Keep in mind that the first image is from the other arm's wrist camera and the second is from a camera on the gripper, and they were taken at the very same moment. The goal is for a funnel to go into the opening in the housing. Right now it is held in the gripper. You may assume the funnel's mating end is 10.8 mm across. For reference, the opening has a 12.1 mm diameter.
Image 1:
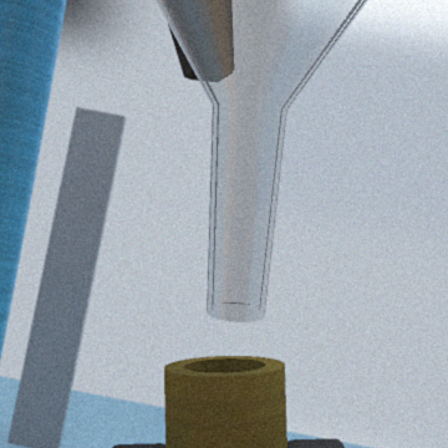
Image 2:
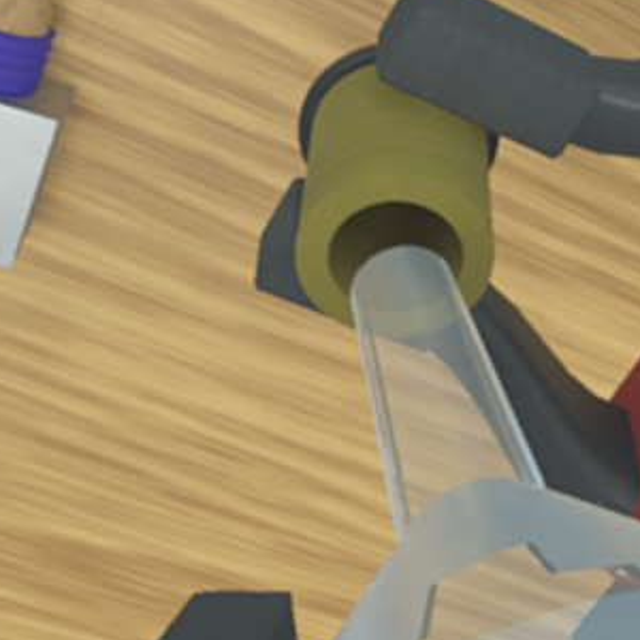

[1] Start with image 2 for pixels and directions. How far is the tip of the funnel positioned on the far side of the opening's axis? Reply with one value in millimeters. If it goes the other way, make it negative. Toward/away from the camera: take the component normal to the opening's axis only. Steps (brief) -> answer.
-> Image 2: tip at [402, 289], opening at [396, 257]
Image 1: tip at [235, 313], opening at [224, 365]
Let g be the gap along the axis, d the offset away from image 2's camera, and s the offset to the right in image 2
s ≈ 0.6 mm
In image 2 it looks 2.7 mm out along the axis: 0.56 g + 0.83 d = 2.7
In image 1 it looks 7.3 mm out along the axis: 0.99 g - 0.07 d - 0.15 s = 7.3
Solving: g = 7.3 mm, d = -1.7 mm
Answer: -1.7

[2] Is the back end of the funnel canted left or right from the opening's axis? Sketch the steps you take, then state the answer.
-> Tip at [402, 289]
30 mm back along its center line: [479, 536]
If it were straight, that would be at [395, 547]
The difference has a component of 83.9 px right
At about 15.04 px/mm, that's 83.9 / 15.04 = 5.6 mm
Its back end leans asin(5.6 / 30) = 11° that way, so its tip points left
Answer: right
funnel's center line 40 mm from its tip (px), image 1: [254, 37]
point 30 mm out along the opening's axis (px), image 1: [219, 160]
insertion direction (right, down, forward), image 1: [0.03, 1.00, -0.04]
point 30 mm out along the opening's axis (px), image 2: [388, 490]
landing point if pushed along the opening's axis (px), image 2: [403, 241]
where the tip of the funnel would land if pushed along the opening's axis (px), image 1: [237, 364]

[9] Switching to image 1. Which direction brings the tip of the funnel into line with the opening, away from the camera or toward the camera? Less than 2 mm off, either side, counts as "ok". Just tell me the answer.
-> ok

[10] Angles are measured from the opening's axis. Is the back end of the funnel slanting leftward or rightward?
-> It slants rightward.

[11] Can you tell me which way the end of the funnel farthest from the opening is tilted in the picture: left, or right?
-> Right
